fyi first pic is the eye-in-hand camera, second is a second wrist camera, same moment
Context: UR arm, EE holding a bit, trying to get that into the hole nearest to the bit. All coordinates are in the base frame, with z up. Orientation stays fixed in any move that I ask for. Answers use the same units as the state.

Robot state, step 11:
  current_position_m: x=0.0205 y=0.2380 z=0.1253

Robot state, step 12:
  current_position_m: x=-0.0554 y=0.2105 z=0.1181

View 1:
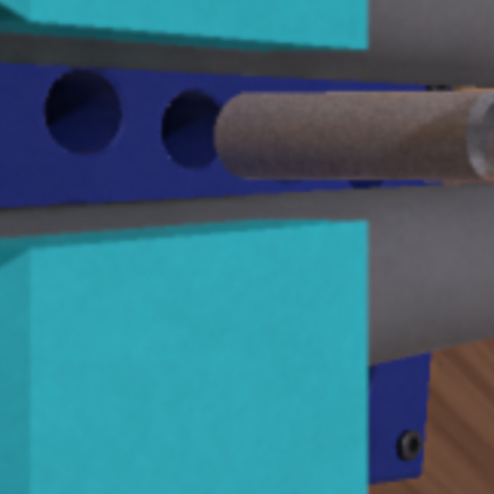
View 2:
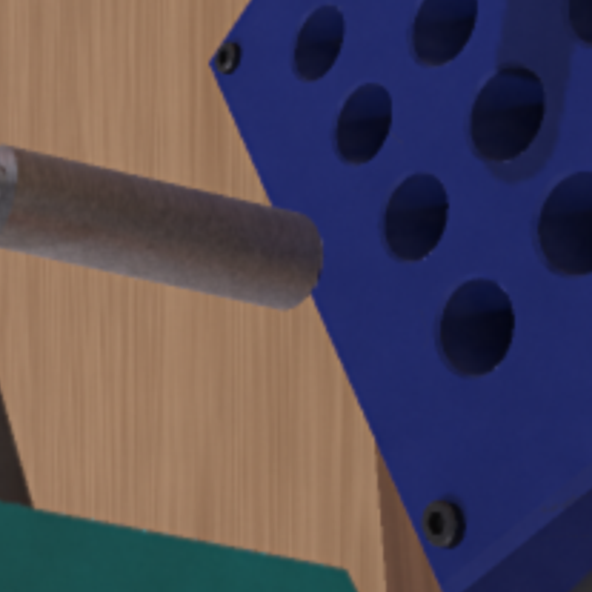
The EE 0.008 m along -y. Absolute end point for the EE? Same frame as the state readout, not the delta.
x=-0.0554 y=0.2025 z=0.1181
